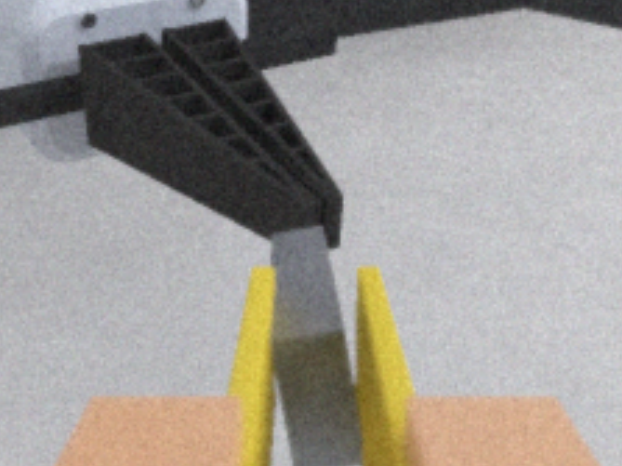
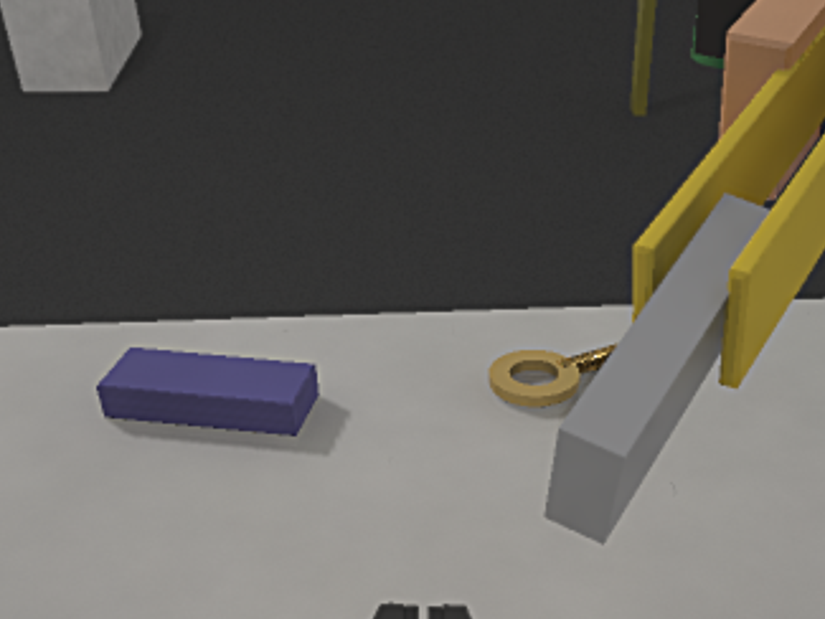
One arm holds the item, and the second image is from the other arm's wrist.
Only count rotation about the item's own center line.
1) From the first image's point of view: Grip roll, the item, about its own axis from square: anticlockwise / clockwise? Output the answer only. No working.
anticlockwise
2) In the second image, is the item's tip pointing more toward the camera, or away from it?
toward
